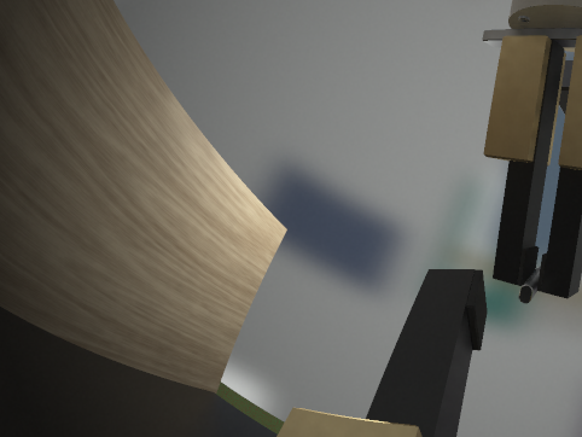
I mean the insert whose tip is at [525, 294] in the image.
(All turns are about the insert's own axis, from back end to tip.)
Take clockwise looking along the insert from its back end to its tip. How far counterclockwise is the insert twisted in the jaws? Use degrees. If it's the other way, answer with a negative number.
8.6
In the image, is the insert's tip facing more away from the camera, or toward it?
toward
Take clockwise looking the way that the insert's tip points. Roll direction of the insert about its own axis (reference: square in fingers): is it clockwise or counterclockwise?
counterclockwise
